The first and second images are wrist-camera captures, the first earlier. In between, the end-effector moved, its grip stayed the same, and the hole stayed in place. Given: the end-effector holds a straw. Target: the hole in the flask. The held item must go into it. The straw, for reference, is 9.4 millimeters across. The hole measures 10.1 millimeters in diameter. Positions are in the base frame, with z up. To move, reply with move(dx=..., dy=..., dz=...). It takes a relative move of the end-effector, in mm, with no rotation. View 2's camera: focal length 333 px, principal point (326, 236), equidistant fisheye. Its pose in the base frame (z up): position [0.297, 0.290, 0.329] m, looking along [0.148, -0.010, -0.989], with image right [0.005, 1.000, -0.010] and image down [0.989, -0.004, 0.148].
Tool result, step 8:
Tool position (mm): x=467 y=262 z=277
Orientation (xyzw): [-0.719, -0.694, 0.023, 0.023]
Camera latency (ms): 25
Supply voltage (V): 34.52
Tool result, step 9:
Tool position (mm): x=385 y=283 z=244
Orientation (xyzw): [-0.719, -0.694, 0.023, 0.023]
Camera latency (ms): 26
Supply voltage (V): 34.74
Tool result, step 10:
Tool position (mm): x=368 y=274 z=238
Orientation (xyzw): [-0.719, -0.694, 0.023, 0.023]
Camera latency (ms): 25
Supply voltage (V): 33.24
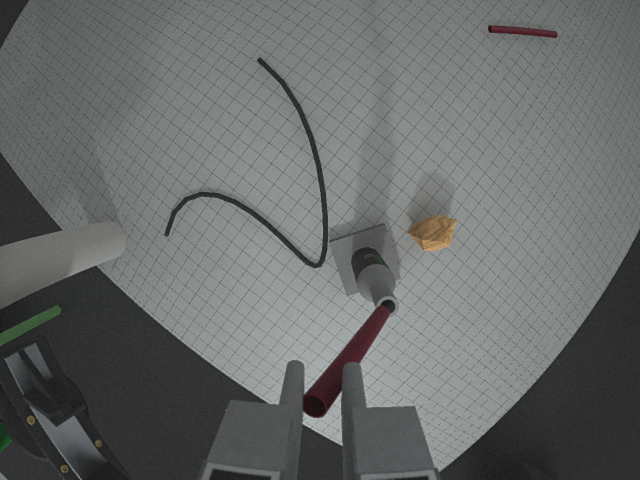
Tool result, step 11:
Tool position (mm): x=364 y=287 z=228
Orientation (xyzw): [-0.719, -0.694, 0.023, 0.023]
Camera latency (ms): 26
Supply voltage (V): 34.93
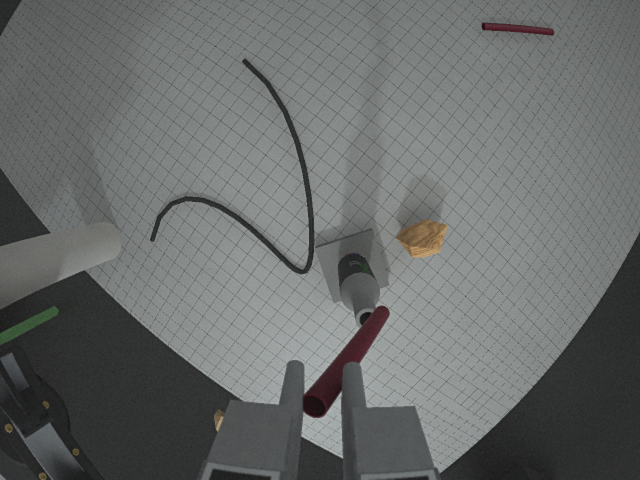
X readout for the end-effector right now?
364
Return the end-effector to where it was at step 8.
move(dx=103, dy=-25, dz=49)
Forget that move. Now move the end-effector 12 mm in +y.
move(dx=0, dy=12, dz=0)
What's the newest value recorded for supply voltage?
34.93 V
